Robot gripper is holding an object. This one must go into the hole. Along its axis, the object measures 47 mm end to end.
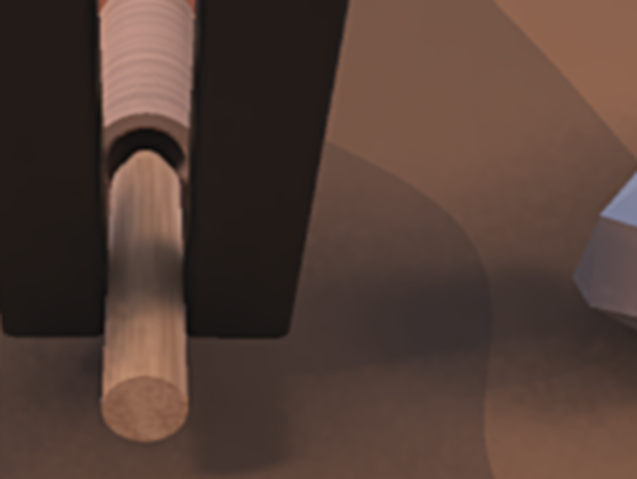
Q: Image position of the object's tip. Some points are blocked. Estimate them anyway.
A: [145, 168]

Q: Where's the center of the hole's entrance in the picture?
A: [145, 167]

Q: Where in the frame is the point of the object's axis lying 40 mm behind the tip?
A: [145, 364]

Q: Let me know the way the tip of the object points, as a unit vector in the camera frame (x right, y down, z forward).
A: [0.02, -0.67, 0.74]

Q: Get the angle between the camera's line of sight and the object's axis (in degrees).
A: 30°

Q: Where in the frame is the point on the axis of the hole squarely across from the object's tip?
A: [145, 167]

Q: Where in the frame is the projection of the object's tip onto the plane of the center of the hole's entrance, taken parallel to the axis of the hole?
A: [145, 167]
